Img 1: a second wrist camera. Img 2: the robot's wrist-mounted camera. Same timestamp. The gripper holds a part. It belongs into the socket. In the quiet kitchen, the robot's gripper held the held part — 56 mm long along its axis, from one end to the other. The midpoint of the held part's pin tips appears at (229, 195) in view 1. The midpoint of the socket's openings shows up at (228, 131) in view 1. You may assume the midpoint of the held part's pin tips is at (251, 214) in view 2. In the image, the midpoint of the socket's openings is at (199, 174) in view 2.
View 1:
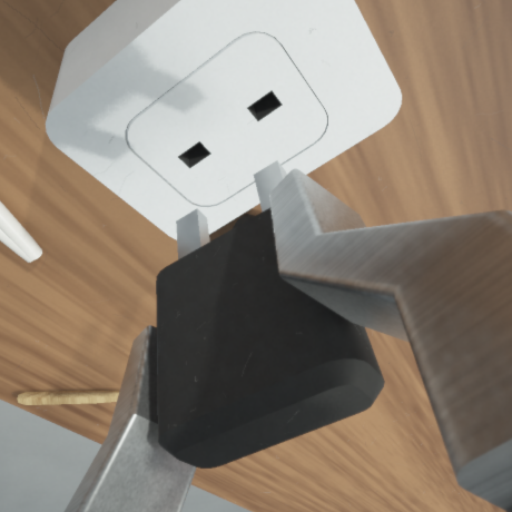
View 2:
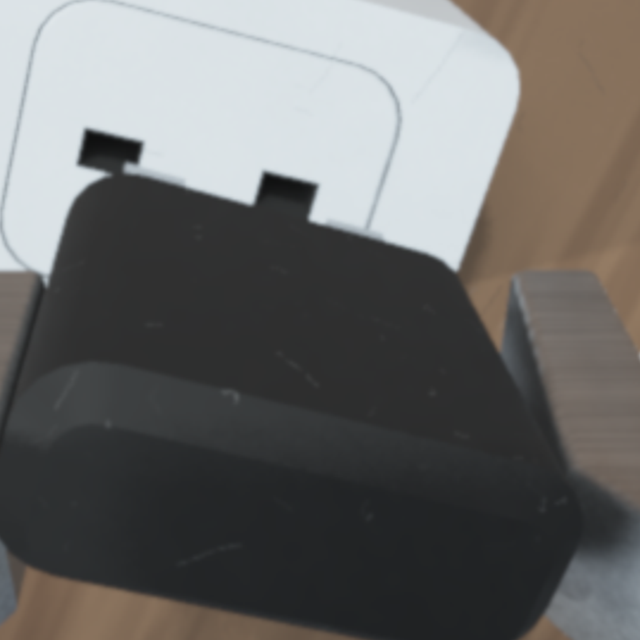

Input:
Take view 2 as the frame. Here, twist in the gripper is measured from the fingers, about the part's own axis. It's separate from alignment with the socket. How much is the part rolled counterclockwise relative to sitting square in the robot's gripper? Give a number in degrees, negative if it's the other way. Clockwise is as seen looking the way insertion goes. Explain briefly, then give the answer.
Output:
Across its tip, its midline runs from (121, 178) to (375, 247)
Square in the fingers, that would run from (117, 217) to (382, 210)
So it's rolled about 18° clockwise
So: -18
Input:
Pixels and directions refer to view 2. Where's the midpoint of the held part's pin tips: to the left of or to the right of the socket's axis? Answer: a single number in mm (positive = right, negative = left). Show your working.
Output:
Tip at (251, 214), socket at (199, 174)
Gap along the axis ≈ 18.4 mm
Pushed straight in, it lands at (243, 160)
Its miss has a component of 45.4 px right
Scale that way ≈ 8.23 px/mm
Offset = 45.4 / 8.23 = 5.5 mm
So: 5.5
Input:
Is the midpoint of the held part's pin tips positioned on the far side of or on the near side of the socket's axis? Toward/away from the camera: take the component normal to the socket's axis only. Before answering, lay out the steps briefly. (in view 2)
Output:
View 2: tip at (251, 214), socket at (199, 174)
View 1: tip at (229, 195), socket at (228, 131)
Let g be the gap along the axis, d the offset away from view 2's camera, and s the offset to the right in view 2
s ≈ 5.5 mm
In view 2 it looks 4.3 mm out along the axis: 0.32 g + 0.94 d - 0.06 s = 4.3
In view 1 it looks 14.3 mm out along the axis: 0.55 g - 0.59 d + 0.59 s = 14.3
Solving: g = 18.6 mm, d = -1.4 mm
So: Near side
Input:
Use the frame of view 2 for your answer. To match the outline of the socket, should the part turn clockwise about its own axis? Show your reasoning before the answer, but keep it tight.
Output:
Across its tip, its midline runs from (121, 178) to (375, 247)
Matched to the socket, that would run from (120, 183) to (376, 243)
So it's rolled about 2° clockwise
So: No
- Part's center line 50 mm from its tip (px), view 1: (264, 393)
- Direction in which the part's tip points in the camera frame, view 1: [-0.12, -0.71, 0.69]
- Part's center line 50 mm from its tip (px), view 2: (288, 486)
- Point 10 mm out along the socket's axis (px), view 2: (199, 203)
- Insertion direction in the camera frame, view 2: [-0.07, -0.39, 0.92]
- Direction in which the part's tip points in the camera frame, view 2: [-0.07, -0.39, 0.92]
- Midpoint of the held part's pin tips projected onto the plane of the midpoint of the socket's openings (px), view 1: (221, 149)
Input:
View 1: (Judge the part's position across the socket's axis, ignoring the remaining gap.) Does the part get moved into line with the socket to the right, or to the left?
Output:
right
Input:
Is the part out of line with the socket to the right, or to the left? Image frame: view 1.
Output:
left
